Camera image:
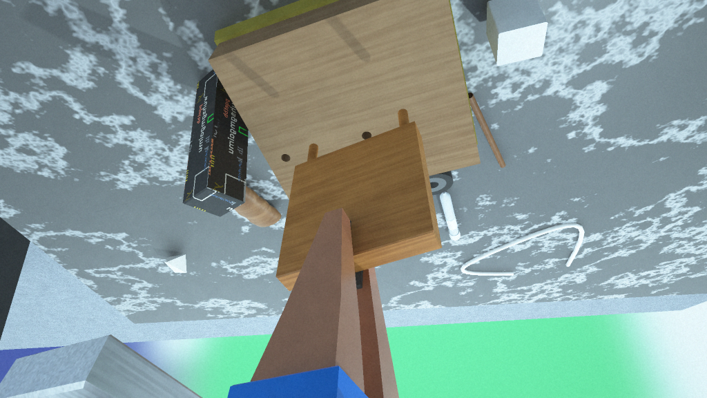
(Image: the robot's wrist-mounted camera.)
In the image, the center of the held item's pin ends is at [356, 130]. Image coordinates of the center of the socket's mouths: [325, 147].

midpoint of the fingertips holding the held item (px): [349, 232]
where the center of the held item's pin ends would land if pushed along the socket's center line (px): [357, 114]
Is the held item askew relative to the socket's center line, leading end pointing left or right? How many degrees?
left, 1.5 degrees
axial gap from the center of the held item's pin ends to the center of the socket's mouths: 13.3 mm
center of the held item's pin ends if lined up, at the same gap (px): [322, 163]
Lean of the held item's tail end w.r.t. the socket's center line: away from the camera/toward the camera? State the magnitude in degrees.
away, 0.9 degrees
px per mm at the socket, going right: 2.1
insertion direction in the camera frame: [0.03, -0.66, 0.75]
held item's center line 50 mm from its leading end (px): [356, 209]
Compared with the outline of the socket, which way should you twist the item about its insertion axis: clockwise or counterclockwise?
Twist it clockwise.
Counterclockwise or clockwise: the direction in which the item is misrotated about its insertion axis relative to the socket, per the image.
counterclockwise
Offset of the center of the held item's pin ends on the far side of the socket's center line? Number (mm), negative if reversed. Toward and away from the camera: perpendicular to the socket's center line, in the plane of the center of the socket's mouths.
-20.0
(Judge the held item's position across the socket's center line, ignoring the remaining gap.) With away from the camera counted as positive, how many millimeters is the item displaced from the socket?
-20.0 mm
